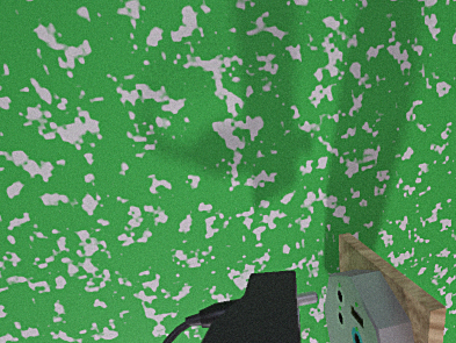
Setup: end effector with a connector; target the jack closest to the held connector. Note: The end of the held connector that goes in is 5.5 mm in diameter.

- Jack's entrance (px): (340, 296)
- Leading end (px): (316, 296)
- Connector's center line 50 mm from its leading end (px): (203, 318)
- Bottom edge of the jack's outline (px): (341, 302)
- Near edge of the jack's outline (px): (342, 295)
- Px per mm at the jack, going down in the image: 2.2
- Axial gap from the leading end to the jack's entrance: 1.1 cm
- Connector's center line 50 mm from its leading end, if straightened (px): (204, 320)
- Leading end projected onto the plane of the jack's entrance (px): (340, 291)
